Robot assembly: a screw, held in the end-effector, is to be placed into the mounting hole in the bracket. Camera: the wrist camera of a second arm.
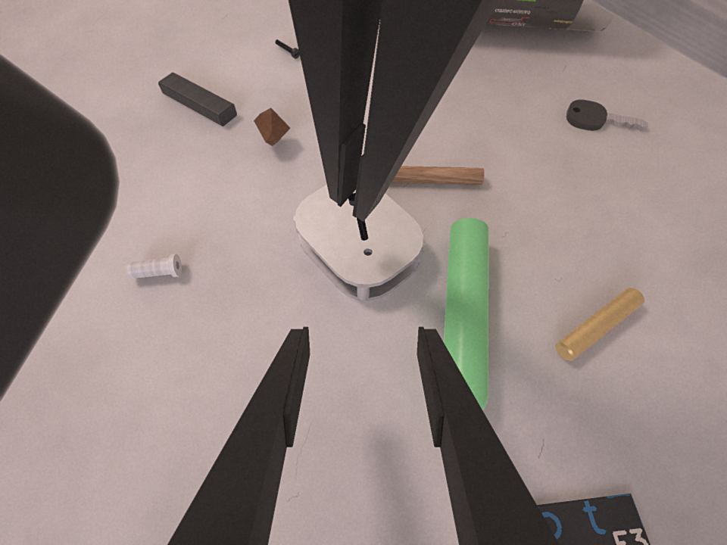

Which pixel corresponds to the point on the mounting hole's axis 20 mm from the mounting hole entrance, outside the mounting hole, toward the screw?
x=368, y=221
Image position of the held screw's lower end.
x=364, y=238
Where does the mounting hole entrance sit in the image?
x=368, y=251
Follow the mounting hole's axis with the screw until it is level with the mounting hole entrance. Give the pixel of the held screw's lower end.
x=364, y=255
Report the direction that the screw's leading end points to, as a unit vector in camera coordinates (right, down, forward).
[0.17, 0.74, 0.65]
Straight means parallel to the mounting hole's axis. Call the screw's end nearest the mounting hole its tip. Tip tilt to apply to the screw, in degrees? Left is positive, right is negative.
+9°
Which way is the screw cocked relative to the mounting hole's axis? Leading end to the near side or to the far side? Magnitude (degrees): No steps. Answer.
Near side, 18°
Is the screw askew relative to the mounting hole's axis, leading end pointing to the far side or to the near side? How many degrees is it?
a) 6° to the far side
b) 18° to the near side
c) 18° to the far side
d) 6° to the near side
b
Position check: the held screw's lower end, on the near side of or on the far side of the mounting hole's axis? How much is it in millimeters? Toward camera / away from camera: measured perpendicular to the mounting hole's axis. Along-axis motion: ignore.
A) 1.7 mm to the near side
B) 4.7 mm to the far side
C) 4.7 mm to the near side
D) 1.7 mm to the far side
A
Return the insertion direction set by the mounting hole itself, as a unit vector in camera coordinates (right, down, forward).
[0.01, 0.51, 0.86]
